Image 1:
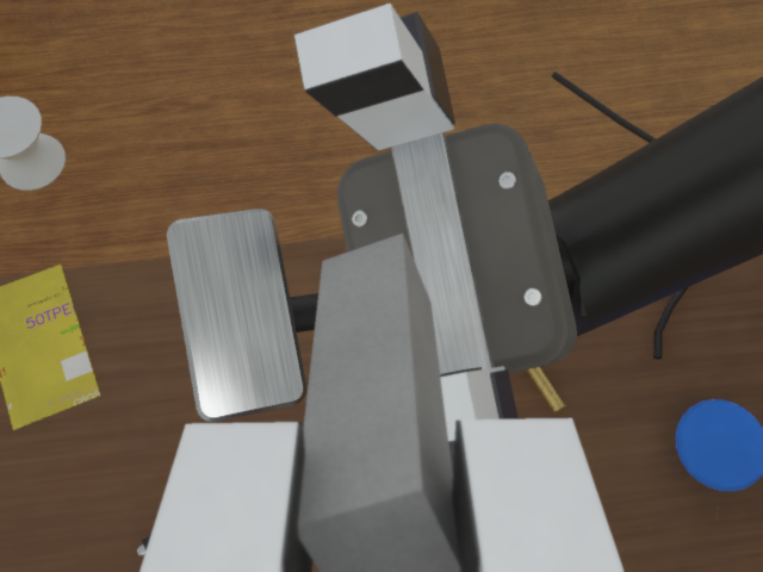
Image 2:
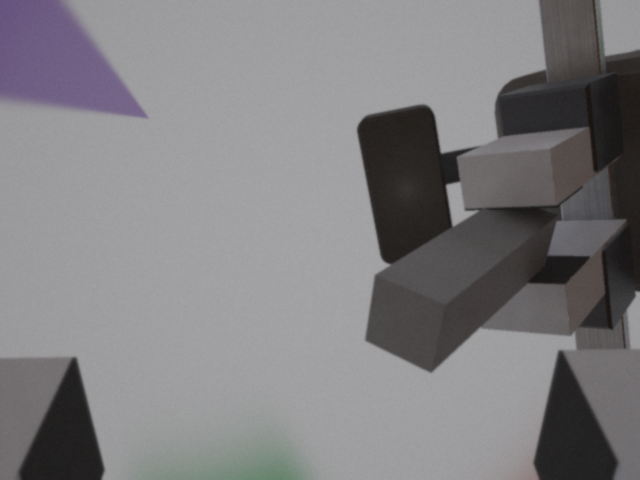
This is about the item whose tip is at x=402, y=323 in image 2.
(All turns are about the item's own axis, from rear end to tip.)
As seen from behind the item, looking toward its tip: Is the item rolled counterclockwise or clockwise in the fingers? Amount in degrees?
20.4° counterclockwise
